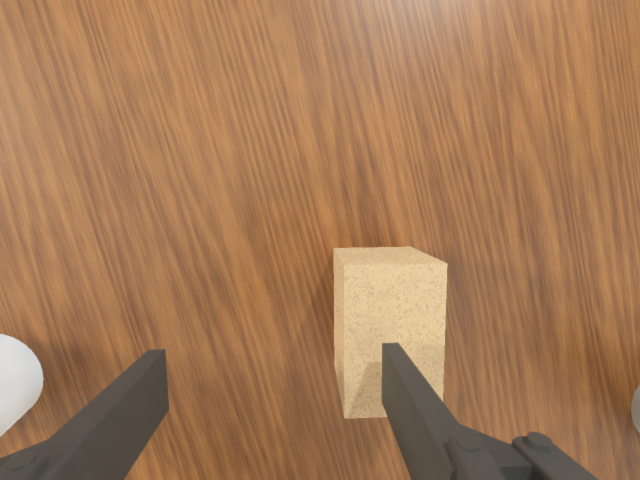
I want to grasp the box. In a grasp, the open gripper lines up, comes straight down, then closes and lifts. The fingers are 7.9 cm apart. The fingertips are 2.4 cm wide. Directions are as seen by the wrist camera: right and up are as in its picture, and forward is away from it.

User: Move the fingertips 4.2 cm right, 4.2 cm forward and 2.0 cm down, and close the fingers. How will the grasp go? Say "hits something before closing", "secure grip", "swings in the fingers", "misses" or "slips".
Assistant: secure grip
